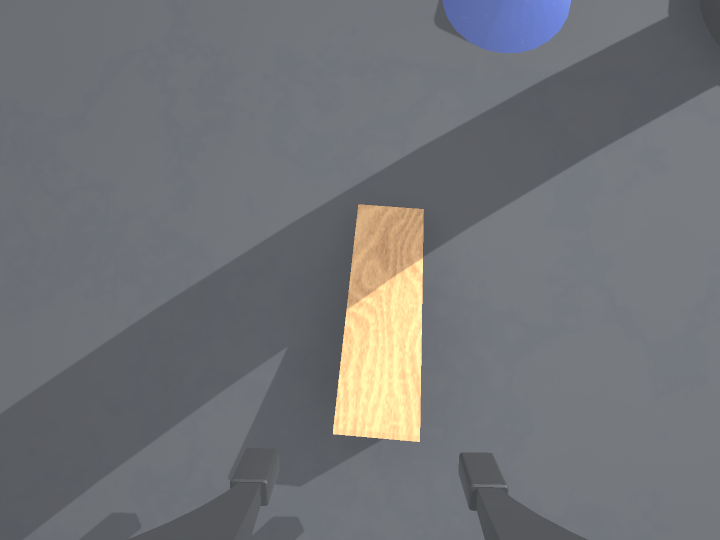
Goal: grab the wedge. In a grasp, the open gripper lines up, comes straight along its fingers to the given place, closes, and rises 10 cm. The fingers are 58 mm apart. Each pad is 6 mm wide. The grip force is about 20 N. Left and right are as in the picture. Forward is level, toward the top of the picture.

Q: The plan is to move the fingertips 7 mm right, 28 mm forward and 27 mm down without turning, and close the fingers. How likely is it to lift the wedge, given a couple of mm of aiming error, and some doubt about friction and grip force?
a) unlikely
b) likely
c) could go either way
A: b

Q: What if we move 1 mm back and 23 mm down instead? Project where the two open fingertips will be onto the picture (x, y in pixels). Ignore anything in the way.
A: (290, 448) and (447, 451)

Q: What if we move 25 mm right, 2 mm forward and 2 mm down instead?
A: (355, 452) and (533, 455)

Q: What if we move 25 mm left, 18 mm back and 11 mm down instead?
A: (212, 506) and (381, 510)

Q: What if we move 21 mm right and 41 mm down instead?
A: (350, 437) and (492, 440)

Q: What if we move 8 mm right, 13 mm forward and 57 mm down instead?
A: (321, 400) and (451, 402)

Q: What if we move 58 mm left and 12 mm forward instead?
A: (106, 422) and (280, 425)

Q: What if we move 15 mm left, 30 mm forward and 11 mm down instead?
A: (245, 363) and (406, 366)
